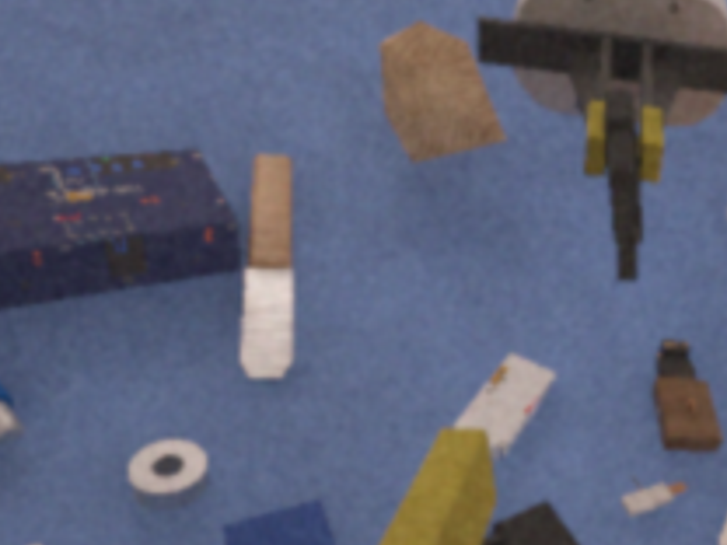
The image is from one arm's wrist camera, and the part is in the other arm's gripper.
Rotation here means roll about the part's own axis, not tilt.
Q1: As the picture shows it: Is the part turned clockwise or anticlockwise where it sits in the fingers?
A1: Anticlockwise
